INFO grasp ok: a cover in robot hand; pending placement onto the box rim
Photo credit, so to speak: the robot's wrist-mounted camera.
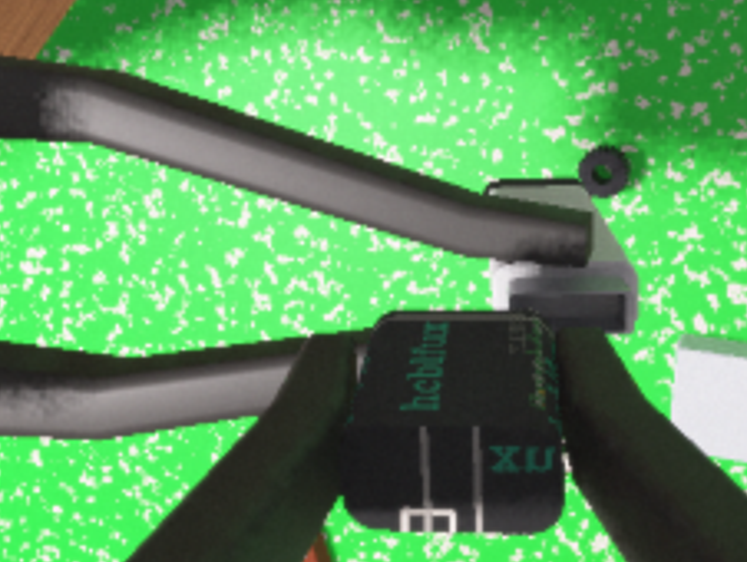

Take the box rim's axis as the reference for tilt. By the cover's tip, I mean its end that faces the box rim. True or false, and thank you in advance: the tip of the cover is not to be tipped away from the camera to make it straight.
False
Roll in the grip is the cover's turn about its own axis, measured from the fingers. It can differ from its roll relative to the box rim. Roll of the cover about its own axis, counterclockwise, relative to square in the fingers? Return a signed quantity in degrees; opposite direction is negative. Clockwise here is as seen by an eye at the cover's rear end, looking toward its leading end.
0
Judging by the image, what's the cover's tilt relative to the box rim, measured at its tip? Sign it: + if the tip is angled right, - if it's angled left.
4°
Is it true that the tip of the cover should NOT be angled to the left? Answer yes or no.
no
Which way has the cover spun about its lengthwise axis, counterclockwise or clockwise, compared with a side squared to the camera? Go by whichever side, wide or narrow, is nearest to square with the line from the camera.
Counterclockwise
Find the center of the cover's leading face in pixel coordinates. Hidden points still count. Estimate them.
[462, 352]
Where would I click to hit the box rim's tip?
[571, 314]
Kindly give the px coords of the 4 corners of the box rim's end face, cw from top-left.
[509, 293], [633, 290], [634, 335], [510, 337]
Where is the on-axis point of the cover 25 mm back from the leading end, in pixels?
[452, 458]
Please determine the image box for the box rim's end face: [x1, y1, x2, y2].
[509, 290, 634, 337]
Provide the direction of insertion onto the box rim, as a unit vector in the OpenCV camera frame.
[0.09, -0.13, 0.99]
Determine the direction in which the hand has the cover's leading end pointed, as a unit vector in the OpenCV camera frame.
[0.13, -0.27, 0.95]
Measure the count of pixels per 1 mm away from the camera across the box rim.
6.8
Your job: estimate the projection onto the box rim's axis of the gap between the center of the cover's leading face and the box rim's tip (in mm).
12.4 mm
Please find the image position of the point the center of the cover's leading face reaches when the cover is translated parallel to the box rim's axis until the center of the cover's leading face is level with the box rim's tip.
[462, 324]
